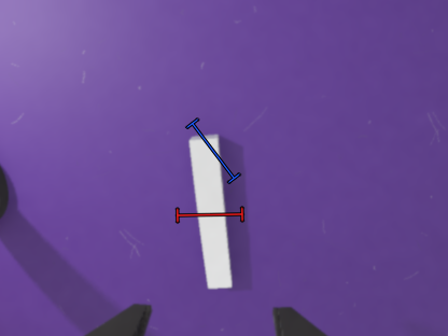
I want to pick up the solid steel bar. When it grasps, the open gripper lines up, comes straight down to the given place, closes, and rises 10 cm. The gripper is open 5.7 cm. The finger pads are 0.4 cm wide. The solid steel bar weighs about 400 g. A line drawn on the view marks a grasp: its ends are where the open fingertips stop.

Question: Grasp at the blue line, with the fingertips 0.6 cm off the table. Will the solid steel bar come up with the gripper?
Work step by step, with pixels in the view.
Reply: Open fingertips: (192, 123) and (234, 178)
Way in: clear.
The fingers overlap it by 1.1 cm from their tips.
They meet a corner or a slope.
That's too steep for friction to hold.
Answer: No
